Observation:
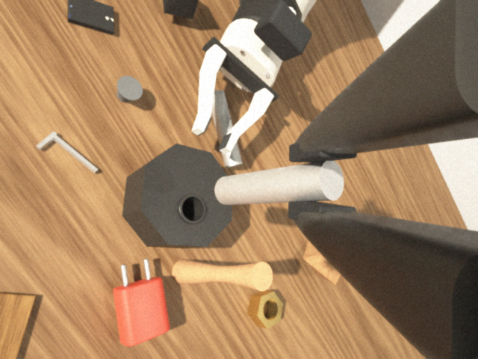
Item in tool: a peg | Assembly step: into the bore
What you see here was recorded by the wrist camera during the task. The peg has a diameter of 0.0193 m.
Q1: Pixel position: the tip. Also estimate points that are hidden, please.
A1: (226, 190)
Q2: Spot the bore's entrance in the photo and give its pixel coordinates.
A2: (193, 208)
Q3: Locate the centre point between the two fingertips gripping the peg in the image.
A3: (303, 181)
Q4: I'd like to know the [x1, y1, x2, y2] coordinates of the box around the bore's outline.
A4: [182, 196, 203, 221]
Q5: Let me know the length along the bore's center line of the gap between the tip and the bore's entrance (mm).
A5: 59
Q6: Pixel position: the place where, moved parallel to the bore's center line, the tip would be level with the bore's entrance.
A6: (186, 203)
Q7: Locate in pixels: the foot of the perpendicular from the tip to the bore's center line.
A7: (234, 197)
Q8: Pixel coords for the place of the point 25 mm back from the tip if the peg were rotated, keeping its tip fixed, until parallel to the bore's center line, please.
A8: (249, 183)
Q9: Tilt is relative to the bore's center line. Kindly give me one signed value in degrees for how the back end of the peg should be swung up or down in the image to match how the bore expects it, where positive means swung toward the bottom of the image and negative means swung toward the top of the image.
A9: -6.7°
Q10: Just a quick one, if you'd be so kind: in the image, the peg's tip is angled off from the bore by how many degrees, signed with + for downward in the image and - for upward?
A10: -6.7°
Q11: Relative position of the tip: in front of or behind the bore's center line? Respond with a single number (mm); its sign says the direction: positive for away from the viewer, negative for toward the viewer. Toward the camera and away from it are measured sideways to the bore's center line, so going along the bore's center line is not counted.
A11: -5
